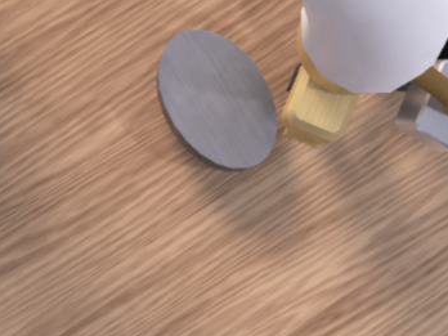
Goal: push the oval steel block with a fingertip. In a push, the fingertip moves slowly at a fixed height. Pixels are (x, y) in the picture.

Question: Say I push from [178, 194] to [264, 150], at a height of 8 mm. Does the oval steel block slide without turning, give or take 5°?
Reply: No
